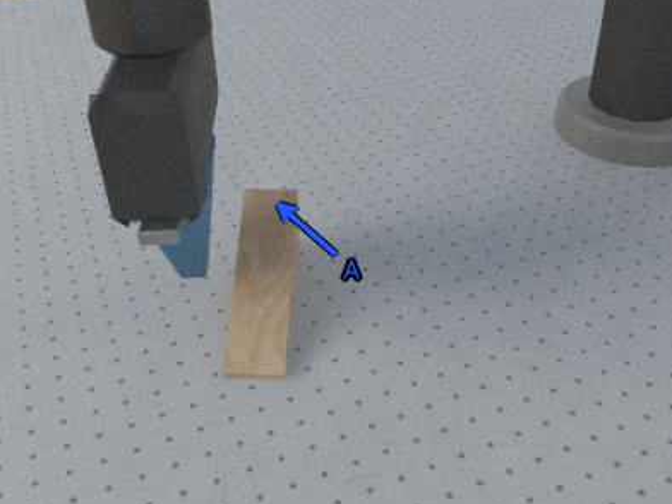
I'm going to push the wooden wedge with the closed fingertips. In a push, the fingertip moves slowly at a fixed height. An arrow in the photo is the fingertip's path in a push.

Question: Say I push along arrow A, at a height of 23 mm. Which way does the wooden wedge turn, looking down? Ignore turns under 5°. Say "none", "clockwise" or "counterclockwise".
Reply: counterclockwise
